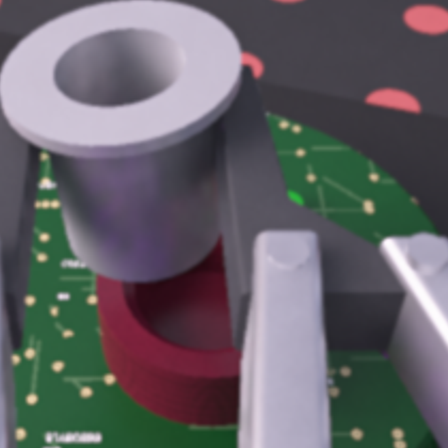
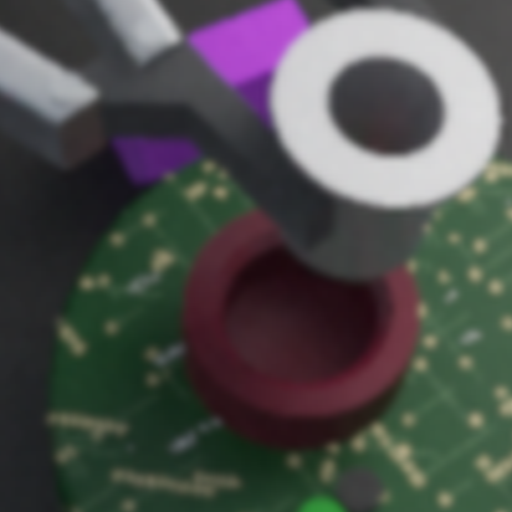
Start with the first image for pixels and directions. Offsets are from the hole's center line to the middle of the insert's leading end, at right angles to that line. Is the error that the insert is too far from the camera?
No
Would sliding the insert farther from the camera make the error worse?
No
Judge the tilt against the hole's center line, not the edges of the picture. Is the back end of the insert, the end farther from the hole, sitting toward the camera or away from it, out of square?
Away from it
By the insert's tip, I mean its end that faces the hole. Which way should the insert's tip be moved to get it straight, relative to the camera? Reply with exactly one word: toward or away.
away
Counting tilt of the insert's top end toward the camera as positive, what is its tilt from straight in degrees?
-2°
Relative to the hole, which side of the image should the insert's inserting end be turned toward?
Left
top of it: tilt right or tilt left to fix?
right
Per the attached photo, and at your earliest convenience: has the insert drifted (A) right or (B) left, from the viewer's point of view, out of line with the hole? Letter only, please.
B
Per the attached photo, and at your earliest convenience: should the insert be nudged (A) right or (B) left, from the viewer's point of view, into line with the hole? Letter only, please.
A
